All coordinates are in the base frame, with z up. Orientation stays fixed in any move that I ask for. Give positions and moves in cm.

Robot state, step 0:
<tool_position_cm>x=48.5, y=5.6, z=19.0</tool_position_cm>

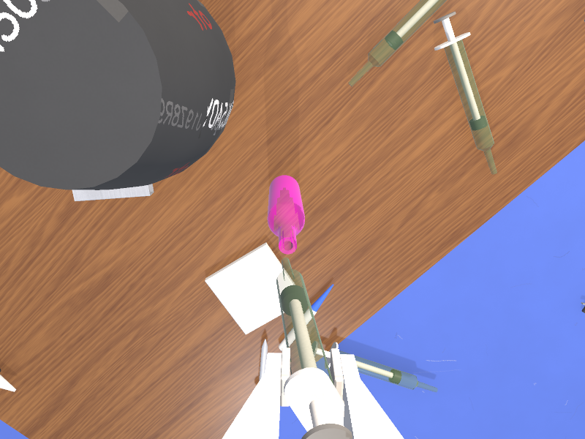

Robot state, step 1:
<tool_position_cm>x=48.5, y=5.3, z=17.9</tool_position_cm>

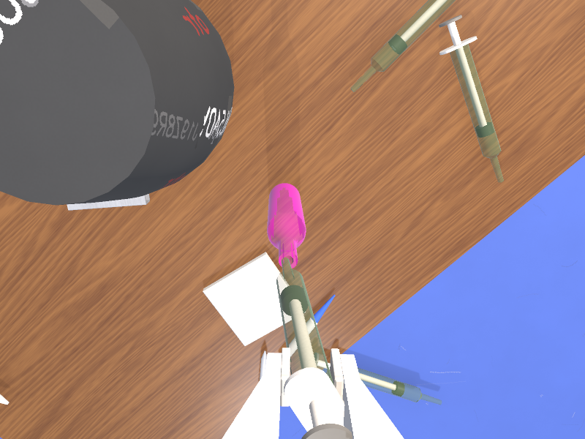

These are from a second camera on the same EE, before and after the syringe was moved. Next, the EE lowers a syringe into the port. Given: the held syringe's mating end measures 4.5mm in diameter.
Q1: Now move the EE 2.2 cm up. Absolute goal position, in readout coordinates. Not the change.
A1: x=48.5, y=5.3, z=20.1

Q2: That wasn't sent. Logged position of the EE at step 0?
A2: x=48.5, y=5.6, z=19.0
